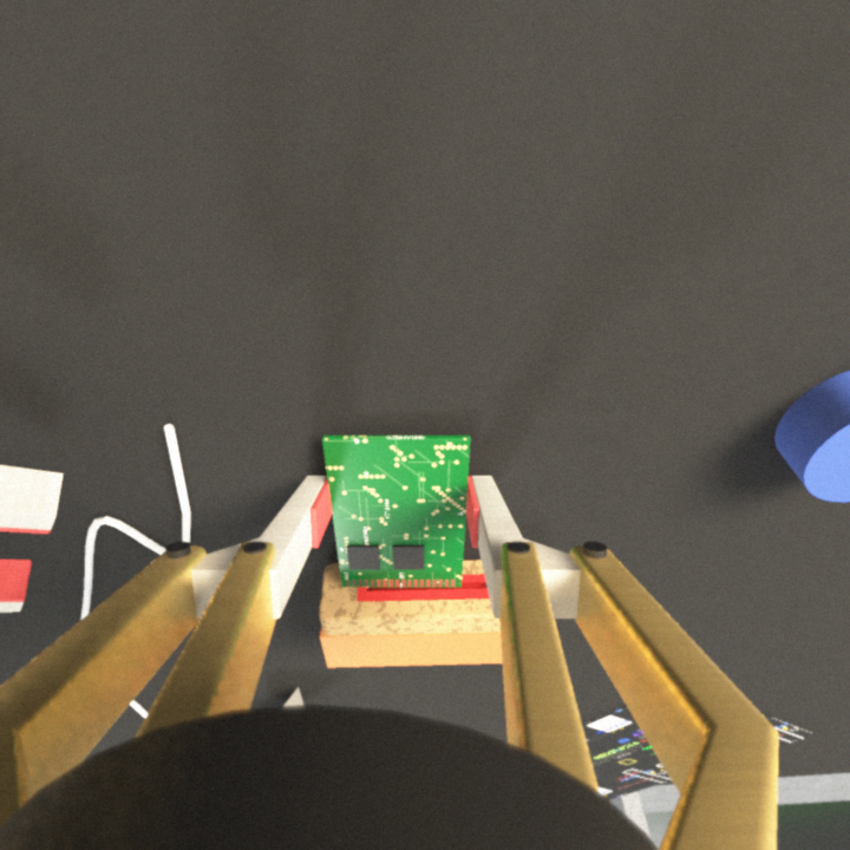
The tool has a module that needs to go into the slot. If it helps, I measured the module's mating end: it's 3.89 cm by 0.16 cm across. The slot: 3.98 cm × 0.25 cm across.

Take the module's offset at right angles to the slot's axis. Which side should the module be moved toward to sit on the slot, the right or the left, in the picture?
right

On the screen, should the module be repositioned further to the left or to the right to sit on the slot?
It should be repositioned further to the right.

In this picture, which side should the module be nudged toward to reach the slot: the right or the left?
It should be nudged toward the right.

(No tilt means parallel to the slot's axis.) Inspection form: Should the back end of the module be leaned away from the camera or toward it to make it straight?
The back end should be leaned 7° toward the camera.

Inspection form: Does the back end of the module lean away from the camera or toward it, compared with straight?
The back end leans 7° away from the camera.

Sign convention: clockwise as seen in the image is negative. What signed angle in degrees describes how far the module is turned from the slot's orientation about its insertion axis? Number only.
-2
